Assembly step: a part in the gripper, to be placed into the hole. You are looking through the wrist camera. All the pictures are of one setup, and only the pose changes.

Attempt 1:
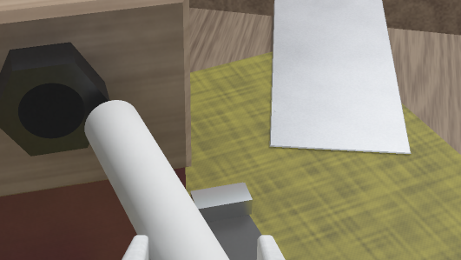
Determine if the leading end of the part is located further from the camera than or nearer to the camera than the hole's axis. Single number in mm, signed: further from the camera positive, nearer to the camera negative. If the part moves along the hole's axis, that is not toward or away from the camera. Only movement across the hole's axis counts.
+4.2

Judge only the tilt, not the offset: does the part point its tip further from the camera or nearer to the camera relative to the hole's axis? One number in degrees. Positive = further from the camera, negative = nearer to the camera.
-1

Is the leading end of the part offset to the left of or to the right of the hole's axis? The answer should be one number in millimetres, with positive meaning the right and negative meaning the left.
+11.5

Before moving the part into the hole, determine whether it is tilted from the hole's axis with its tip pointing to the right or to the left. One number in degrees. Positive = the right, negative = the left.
-10

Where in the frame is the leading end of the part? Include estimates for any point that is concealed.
[111, 124]

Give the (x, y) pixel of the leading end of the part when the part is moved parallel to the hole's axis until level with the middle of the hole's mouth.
[109, 117]

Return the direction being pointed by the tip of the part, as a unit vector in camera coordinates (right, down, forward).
[-0.40, -0.66, 0.64]

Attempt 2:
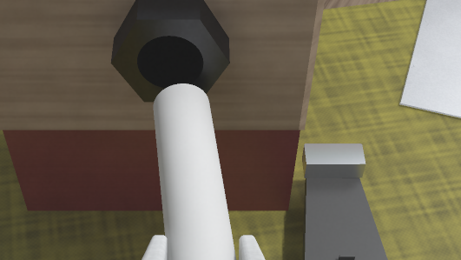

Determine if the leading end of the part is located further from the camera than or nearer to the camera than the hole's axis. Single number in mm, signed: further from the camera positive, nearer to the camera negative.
+7.8

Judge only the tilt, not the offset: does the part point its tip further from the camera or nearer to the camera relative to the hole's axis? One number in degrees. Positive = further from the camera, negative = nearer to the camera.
+4

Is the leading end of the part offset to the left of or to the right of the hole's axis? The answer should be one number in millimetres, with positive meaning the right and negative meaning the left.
+2.6

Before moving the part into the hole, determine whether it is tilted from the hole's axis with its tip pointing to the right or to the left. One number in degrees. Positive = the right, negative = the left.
-6

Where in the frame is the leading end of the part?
[181, 106]

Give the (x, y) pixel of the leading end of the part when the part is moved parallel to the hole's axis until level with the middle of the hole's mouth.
[181, 92]

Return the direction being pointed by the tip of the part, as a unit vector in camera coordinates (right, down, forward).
[-0.10, -0.76, 0.64]

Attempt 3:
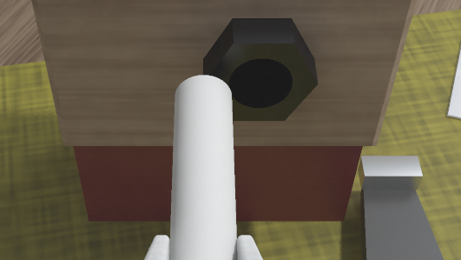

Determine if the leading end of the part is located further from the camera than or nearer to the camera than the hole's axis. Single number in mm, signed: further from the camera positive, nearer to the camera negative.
-1.1

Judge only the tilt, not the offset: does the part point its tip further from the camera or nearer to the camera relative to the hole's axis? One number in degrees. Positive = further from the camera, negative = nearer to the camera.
0

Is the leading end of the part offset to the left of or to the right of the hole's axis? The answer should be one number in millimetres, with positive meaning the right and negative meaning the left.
-12.1

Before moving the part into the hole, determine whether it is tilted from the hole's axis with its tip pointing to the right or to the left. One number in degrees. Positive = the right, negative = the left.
0

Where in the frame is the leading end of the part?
[203, 97]

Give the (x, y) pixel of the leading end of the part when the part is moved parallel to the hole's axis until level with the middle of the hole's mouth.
[203, 82]

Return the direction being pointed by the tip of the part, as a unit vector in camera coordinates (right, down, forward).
[0.00, -0.80, 0.60]

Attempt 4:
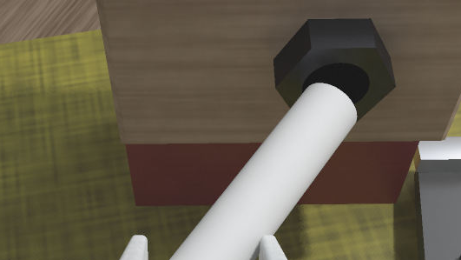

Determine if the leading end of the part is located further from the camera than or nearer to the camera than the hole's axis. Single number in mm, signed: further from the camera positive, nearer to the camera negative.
-1.0

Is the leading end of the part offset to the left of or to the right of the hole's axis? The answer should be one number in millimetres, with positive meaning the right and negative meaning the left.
-1.6

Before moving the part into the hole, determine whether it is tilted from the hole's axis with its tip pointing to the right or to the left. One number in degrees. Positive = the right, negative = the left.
+34

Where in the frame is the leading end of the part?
[329, 107]

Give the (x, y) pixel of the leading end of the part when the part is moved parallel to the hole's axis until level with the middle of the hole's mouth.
[327, 85]

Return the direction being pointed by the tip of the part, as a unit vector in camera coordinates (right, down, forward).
[0.56, -0.72, 0.41]

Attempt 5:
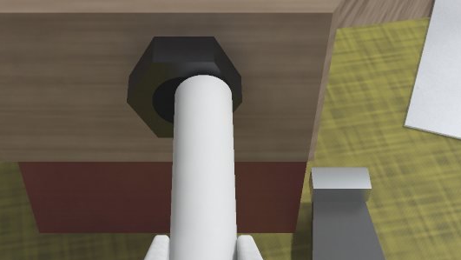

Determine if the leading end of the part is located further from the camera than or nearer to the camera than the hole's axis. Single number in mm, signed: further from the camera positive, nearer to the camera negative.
-2.2

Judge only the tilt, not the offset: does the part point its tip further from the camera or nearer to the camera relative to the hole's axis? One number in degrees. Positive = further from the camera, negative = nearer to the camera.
0

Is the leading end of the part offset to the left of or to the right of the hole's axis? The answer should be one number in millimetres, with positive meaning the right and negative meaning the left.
+4.0

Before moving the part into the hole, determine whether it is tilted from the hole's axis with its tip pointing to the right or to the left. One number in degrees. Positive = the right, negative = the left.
0

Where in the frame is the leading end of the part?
[203, 97]

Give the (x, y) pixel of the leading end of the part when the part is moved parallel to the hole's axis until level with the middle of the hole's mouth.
[203, 94]

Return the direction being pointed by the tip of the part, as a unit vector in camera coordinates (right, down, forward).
[0.00, -0.80, 0.60]

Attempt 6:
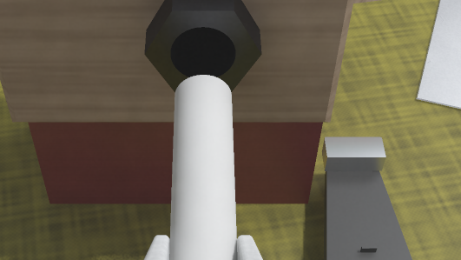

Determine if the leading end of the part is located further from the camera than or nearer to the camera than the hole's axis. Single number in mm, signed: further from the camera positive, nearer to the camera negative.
+5.2

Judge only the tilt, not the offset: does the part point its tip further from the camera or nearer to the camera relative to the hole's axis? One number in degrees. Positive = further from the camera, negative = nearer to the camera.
0

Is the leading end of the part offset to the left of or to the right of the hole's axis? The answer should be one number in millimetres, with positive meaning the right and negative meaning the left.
0.0

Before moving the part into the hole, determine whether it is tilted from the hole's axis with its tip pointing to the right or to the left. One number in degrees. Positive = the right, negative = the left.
0

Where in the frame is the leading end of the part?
[203, 97]

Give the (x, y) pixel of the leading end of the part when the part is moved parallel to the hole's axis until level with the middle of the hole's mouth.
[203, 73]

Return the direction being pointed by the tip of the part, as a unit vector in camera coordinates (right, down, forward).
[0.00, -0.80, 0.60]

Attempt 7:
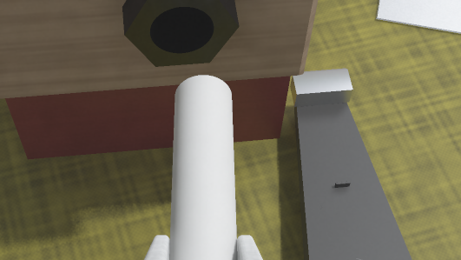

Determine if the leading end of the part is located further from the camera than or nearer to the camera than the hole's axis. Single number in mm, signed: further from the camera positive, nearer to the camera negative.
+4.6

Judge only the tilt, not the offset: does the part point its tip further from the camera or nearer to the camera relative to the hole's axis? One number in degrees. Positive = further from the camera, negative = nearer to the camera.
+10

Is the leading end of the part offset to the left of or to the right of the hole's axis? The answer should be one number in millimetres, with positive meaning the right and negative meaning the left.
+2.7

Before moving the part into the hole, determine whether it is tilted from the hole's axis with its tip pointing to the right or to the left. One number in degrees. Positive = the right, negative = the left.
+5

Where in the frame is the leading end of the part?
[203, 97]

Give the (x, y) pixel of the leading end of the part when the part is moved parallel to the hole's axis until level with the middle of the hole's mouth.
[196, 44]

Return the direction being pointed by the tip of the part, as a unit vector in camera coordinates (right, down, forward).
[0.00, -0.80, 0.60]

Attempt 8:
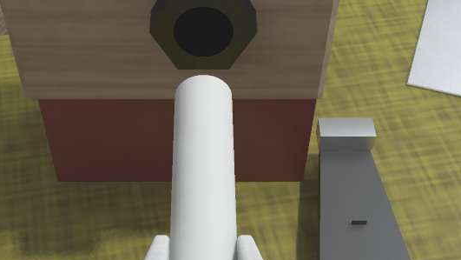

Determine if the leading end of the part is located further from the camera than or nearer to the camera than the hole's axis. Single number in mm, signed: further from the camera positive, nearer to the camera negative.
0.0

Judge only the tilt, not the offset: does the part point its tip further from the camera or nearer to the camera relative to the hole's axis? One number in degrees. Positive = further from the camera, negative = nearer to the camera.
0

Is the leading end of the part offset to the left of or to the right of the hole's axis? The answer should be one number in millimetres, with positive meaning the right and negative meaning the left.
0.0

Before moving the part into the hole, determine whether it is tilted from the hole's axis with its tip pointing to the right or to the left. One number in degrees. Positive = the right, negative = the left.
0

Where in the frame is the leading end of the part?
[203, 97]

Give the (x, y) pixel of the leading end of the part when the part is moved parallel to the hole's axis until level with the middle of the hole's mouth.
[203, 32]

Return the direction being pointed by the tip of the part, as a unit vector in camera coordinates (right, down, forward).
[0.00, -0.80, 0.60]
